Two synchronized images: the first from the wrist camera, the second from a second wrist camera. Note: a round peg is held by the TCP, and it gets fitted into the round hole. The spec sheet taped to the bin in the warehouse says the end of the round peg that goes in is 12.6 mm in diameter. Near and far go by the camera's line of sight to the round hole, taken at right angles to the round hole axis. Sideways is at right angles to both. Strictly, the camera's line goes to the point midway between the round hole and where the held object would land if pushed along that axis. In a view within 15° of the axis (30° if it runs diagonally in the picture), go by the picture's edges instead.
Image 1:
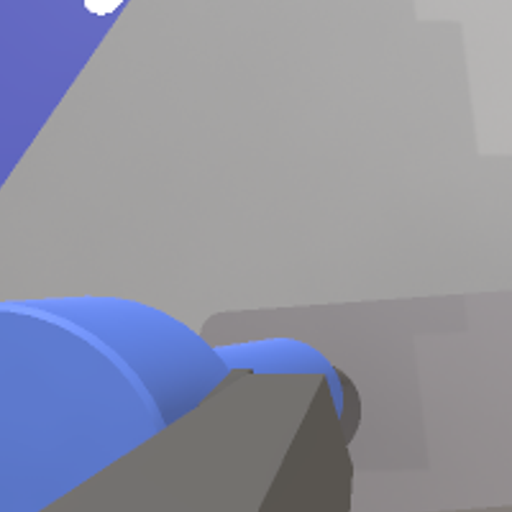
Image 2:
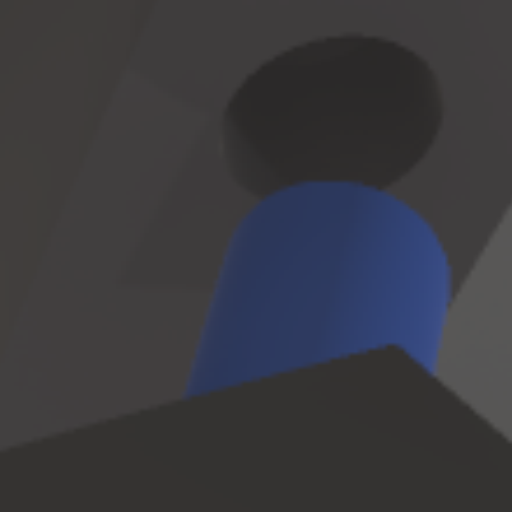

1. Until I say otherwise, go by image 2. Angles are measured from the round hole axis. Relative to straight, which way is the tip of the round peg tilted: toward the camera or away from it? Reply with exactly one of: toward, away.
away

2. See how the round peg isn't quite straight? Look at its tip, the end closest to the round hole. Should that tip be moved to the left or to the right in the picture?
Left

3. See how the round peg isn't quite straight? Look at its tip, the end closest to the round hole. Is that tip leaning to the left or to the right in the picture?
Right

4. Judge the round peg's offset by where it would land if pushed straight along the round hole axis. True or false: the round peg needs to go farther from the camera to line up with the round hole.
False

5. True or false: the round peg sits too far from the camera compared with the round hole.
True

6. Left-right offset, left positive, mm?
1 mm

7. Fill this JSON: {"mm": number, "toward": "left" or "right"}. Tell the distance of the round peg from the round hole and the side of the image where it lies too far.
{"mm": 1, "toward": "left"}

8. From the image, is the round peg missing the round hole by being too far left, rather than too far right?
Yes
